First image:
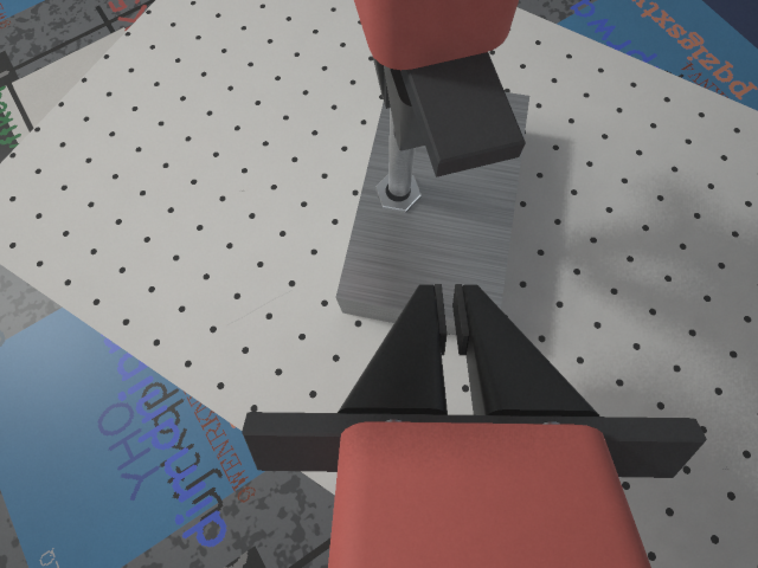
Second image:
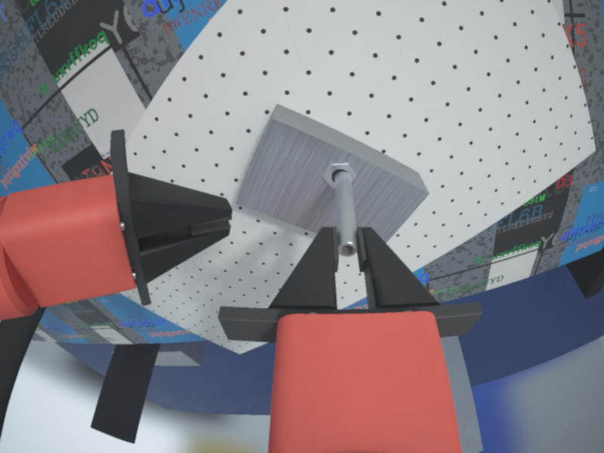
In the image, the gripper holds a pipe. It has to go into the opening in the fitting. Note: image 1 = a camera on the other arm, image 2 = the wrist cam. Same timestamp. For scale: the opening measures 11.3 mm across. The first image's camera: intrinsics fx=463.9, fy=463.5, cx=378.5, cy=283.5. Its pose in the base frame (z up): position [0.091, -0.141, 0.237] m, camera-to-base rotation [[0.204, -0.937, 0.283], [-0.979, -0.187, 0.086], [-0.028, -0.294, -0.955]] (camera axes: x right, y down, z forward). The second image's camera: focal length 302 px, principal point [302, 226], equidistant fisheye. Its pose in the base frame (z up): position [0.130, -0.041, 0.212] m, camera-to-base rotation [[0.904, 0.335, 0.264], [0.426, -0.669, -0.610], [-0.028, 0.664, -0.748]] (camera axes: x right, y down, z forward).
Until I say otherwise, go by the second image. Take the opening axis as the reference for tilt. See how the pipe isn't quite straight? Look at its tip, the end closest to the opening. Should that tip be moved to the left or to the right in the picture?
Left
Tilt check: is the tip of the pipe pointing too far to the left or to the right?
right
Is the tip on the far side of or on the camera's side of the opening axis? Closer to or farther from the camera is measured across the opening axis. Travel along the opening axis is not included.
Far side
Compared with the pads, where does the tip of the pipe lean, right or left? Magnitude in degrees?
2° right
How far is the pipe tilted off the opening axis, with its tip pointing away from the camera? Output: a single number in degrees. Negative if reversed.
0
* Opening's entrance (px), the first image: [398, 190]
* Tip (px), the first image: [399, 186]
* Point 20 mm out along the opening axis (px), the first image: [398, 166]
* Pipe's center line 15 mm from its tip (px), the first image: [400, 169]
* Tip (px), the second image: [342, 178]
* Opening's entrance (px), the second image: [340, 176]
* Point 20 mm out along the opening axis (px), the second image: [342, 195]
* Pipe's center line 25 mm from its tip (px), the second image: [344, 202]
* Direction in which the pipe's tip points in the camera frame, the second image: [0.07, -0.67, 0.74]
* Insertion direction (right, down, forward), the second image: [0.03, -0.66, 0.75]
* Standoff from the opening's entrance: 0 mm
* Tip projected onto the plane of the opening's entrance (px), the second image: [342, 178]
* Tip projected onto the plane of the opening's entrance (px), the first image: [399, 186]
